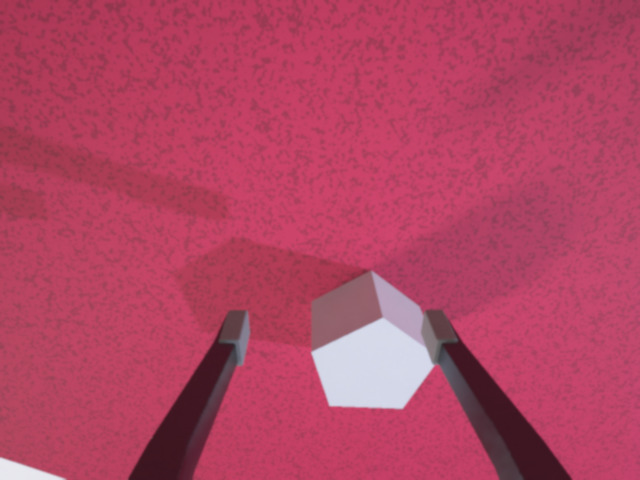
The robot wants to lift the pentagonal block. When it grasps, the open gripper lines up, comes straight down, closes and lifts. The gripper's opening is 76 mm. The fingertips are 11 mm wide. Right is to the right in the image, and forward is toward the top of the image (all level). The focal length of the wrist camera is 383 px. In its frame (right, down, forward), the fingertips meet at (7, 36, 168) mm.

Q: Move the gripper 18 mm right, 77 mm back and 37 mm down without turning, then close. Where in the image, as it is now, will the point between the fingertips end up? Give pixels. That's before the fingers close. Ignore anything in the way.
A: (359, 379)

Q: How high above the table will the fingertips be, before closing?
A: 19 mm

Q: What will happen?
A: A finger catches its edge, and pushes it aside.

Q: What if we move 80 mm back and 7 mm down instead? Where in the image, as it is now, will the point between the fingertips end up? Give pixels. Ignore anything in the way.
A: (332, 427)

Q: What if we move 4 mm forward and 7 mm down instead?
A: (334, 304)

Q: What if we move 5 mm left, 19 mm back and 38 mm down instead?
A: (323, 303)

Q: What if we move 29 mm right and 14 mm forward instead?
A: (406, 295)

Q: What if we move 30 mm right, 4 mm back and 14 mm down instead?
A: (397, 308)

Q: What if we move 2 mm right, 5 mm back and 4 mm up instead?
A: (341, 336)
